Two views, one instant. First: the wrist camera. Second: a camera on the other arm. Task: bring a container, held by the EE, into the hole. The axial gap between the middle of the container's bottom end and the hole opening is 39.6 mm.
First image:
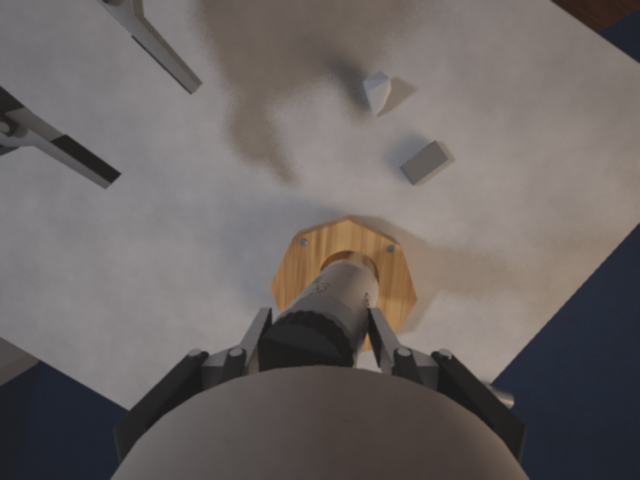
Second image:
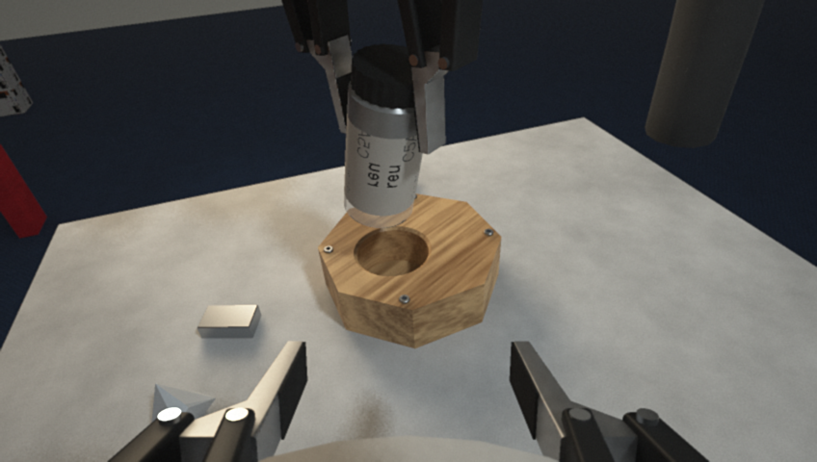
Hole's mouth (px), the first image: x=347, y=279
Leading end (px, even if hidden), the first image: x=348, y=287
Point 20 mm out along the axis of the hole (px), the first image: x=347, y=288
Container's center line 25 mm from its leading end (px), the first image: x=339, y=302
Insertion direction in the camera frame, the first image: [0.08, -0.21, 0.97]
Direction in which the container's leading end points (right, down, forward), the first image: [0.31, -0.21, 0.93]
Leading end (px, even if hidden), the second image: x=378, y=205
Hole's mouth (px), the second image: x=392, y=249
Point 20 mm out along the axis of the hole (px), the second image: x=390, y=225
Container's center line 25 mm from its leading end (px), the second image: x=381, y=173
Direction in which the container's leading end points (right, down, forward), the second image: [-0.13, 0.69, 0.71]
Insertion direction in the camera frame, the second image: [0.05, 0.79, 0.61]
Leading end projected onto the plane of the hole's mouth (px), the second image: x=383, y=256
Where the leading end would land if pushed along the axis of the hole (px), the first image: x=347, y=269
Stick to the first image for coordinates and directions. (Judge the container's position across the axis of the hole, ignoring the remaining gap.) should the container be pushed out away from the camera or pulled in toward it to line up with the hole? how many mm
pushed out away from the camera, 8.3 mm
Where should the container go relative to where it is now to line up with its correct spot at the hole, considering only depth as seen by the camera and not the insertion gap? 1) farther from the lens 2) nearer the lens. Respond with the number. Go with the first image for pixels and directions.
1
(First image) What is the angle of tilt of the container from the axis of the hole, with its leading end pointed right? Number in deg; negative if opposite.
13
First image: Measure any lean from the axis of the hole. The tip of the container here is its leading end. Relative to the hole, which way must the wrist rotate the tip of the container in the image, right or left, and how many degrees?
Left, 13 degrees
